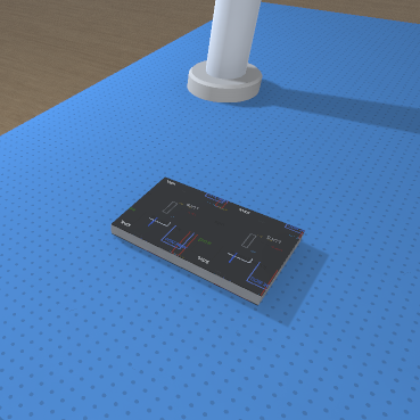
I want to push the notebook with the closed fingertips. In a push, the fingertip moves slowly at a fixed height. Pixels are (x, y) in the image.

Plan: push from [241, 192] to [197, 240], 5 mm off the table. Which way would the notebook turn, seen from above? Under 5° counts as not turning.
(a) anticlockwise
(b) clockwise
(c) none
c
